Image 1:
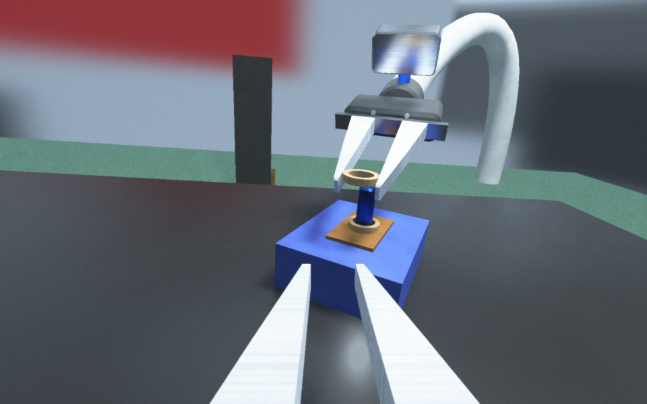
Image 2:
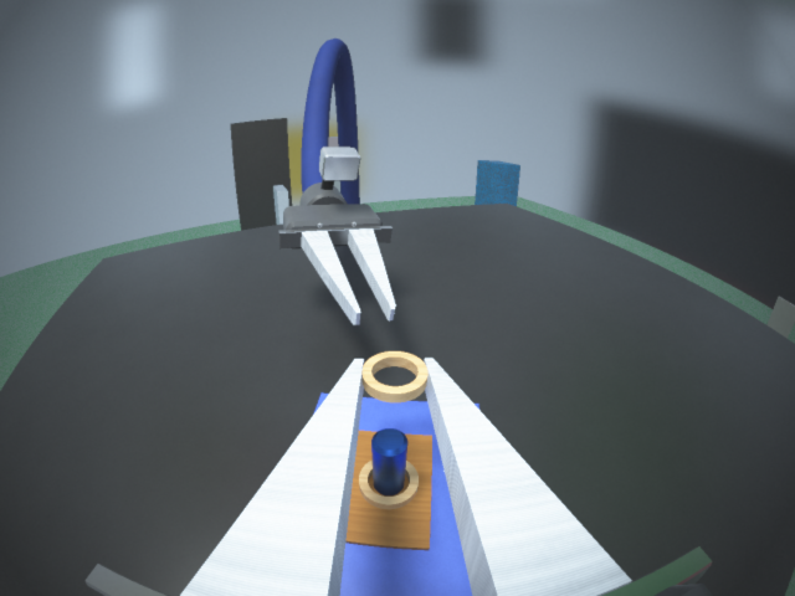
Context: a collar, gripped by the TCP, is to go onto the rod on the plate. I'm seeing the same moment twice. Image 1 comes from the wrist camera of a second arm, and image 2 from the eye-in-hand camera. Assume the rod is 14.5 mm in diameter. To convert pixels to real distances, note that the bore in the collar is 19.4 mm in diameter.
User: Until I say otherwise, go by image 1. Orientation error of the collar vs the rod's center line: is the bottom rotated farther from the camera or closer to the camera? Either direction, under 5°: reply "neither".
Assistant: neither
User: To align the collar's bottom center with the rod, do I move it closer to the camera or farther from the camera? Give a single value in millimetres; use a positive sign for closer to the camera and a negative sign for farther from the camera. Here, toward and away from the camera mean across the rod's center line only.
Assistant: -22.8
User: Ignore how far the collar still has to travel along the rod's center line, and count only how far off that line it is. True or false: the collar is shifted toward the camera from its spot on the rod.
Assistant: True
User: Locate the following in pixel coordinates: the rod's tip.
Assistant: [368, 186]
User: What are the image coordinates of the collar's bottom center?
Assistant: [360, 181]
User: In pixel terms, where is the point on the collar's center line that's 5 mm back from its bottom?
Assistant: [361, 174]
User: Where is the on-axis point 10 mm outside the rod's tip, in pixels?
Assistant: [369, 174]
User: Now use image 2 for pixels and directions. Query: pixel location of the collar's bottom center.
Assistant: [394, 380]
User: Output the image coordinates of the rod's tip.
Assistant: [389, 439]
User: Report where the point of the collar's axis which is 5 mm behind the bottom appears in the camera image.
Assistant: [394, 371]
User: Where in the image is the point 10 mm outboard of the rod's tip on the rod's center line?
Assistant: [390, 423]
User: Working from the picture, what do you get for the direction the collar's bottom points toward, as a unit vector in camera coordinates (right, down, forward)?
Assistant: [0.00, 0.89, 0.45]
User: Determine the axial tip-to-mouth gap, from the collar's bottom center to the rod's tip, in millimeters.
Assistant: 10.2
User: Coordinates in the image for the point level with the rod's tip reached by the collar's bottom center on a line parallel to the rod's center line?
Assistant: [394, 397]
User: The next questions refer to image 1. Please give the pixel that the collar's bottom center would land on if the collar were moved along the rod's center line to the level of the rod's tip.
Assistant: [358, 194]
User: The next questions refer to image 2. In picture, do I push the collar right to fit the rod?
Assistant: No
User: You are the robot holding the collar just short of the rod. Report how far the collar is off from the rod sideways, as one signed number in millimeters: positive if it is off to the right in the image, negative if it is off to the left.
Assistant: +1.5 mm
